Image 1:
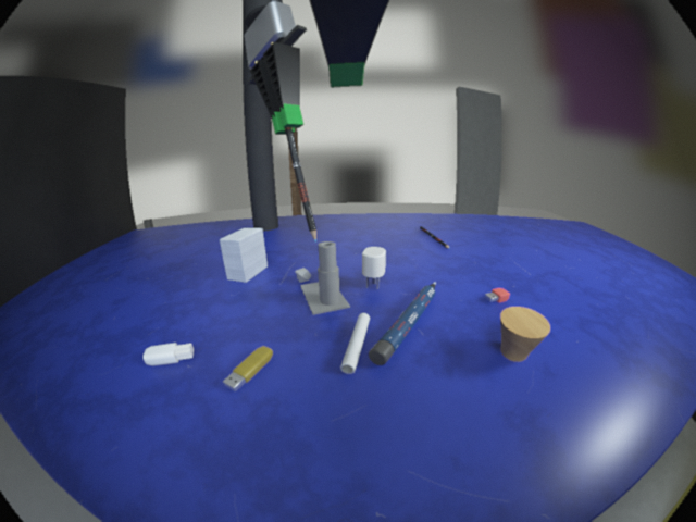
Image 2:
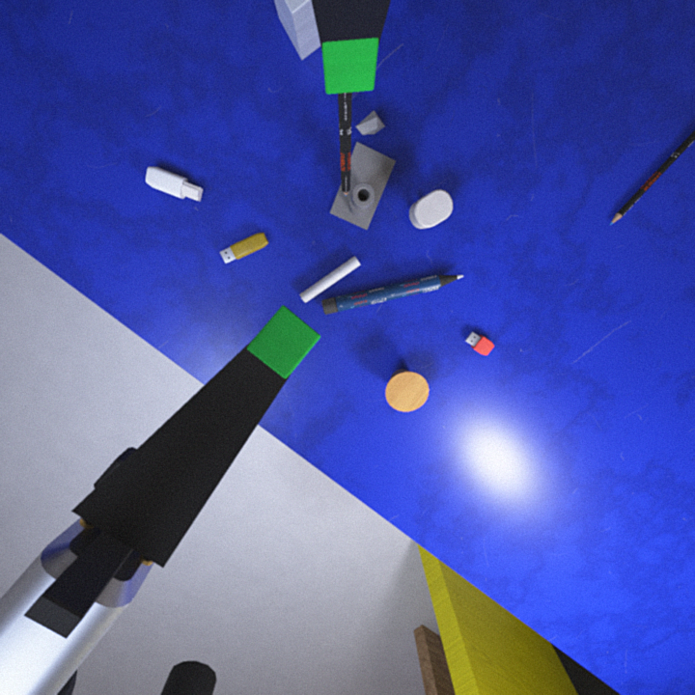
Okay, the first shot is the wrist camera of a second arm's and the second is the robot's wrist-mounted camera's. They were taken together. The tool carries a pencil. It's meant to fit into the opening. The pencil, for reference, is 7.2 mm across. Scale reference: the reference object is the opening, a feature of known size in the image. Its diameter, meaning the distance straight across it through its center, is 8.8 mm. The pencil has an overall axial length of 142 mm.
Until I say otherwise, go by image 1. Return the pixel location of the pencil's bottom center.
(315, 242)

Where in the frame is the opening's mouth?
(326, 243)

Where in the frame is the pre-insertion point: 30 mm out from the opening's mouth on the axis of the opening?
(325, 213)

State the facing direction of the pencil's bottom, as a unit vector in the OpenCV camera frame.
[0.24, 0.96, 0.16]

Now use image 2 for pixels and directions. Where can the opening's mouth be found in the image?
(363, 194)

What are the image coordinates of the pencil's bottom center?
(345, 195)

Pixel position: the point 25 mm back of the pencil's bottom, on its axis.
(345, 178)

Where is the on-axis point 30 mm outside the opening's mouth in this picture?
(366, 187)

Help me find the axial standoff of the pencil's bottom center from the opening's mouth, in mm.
5.3 mm

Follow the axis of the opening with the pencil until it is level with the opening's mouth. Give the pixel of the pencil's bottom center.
(345, 196)

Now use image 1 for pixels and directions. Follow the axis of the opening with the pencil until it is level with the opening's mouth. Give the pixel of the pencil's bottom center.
(316, 247)

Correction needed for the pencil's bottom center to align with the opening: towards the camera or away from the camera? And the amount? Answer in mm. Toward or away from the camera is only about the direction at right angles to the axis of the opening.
Away, 9.2 mm

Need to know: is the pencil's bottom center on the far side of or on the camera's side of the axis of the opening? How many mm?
Camera's side, 9.2 mm

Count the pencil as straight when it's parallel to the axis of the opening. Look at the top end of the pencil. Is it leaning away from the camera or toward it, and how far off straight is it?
Away from the camera, 14 degrees

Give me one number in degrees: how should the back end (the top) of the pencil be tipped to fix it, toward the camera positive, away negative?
+14°

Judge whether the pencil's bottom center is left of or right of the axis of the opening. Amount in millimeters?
Left, 10.2 mm

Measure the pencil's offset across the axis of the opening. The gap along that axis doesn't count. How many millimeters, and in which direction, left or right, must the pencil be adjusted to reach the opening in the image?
10.2 mm, right

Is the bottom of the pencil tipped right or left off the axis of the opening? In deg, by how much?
Right, 11°

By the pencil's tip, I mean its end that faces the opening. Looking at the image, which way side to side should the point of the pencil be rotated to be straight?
Left
